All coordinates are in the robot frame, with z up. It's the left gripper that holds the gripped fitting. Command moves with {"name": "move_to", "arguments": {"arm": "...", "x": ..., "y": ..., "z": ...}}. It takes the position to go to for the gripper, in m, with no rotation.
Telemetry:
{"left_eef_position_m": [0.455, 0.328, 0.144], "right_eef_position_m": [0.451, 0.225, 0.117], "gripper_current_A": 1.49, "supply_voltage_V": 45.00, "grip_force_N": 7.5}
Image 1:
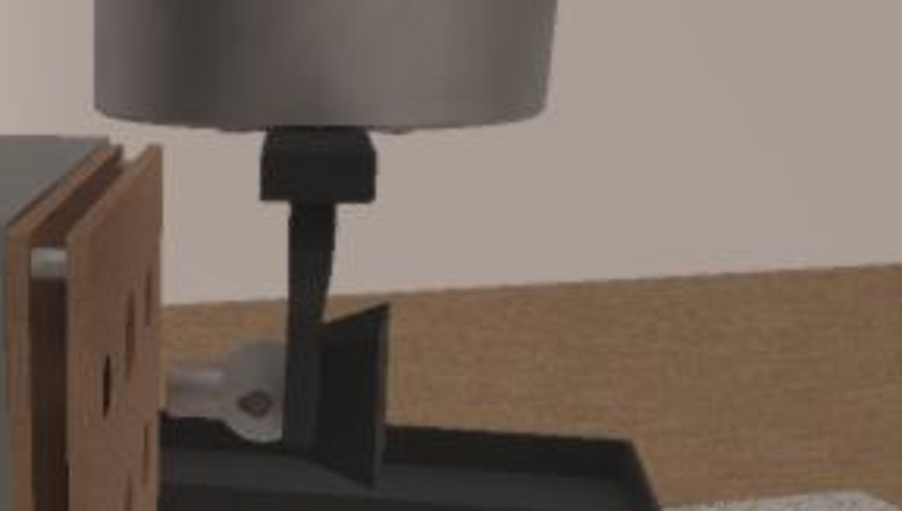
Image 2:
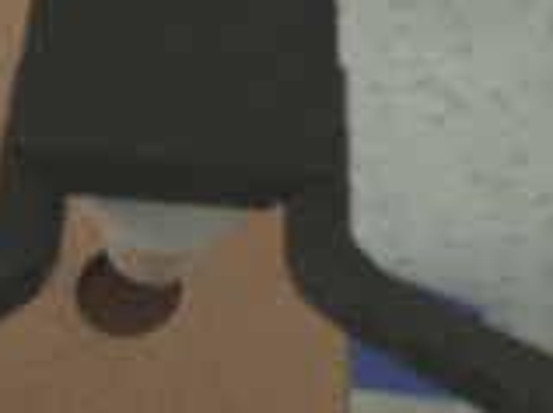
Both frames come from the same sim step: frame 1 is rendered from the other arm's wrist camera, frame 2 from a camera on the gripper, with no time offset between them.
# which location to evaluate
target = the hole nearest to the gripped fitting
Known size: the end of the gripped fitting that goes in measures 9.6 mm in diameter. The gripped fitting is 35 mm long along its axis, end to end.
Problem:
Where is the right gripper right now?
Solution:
[0.451, 0.225, 0.117]
